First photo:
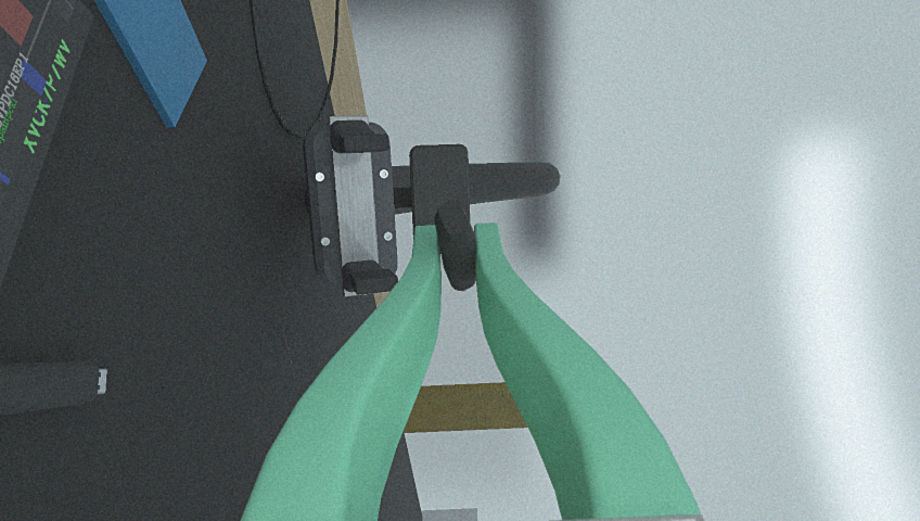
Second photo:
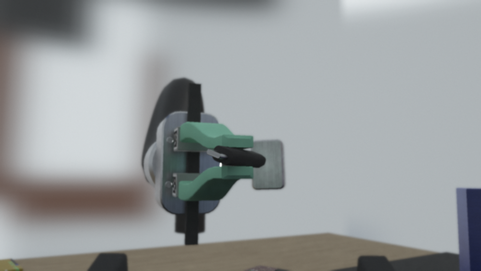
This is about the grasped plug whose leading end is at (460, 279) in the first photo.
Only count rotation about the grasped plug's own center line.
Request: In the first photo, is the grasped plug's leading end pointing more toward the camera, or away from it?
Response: away
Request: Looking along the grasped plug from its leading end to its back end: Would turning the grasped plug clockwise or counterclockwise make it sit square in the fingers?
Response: counterclockwise
